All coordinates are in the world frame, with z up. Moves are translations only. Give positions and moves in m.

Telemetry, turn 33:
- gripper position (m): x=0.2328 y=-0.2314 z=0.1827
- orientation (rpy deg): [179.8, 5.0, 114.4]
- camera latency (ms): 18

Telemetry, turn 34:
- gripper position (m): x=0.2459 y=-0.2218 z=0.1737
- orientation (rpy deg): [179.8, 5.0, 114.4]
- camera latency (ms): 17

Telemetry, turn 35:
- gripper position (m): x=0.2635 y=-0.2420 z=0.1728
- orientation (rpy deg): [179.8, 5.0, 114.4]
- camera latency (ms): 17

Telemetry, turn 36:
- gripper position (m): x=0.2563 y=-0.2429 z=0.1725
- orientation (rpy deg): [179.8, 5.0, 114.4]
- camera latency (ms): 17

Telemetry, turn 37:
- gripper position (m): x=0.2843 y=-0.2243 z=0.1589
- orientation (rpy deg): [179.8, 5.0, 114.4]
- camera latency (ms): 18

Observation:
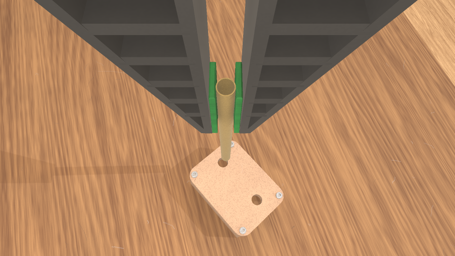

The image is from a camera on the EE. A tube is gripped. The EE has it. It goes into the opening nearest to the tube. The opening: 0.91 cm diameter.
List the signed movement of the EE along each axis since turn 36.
x=0.0280 y=0.0186 z=-0.0136
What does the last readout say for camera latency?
18 ms
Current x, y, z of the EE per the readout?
x=0.2843 y=-0.2243 z=0.1589
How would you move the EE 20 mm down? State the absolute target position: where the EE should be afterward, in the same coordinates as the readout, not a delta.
x=0.2843 y=-0.2243 z=0.1389
